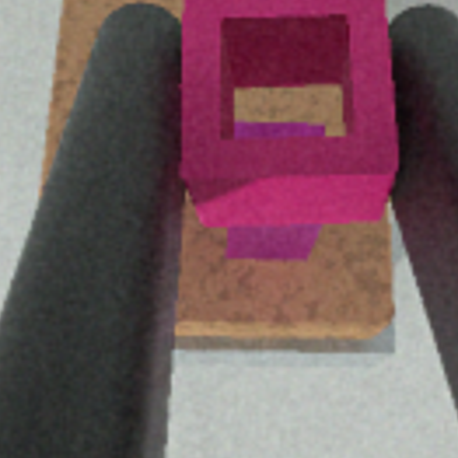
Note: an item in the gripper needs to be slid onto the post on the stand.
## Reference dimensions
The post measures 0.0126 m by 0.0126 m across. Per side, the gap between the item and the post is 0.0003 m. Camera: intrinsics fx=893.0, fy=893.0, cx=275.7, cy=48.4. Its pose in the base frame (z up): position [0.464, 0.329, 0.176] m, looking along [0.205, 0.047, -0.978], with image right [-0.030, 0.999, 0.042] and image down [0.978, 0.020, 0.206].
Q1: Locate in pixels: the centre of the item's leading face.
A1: (289, 137)

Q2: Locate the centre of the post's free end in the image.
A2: (277, 168)

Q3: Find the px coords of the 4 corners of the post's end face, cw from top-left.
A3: (230, 121), (325, 123), (326, 216), (227, 214)

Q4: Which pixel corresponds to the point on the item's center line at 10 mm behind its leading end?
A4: (287, 107)

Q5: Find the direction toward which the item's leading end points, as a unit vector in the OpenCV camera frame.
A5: [0.03, 0.42, 0.91]

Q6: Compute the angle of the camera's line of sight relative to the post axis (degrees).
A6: 17

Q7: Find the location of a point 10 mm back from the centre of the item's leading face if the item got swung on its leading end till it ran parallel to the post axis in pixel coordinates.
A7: (295, 108)

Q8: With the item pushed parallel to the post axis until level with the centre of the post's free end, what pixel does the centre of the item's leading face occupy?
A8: (283, 164)

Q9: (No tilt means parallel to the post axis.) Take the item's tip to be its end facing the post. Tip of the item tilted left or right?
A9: Right

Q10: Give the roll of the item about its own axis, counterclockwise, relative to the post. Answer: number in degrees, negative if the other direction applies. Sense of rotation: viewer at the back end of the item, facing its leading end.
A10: 2

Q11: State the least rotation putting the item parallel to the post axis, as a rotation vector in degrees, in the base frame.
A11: [-4, 0, -3]

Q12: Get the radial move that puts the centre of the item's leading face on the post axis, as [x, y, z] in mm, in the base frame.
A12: [0.4, -0.8, 0.3]

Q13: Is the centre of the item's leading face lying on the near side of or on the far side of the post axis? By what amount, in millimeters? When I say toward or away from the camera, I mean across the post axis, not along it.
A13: 0.7 mm to the far side
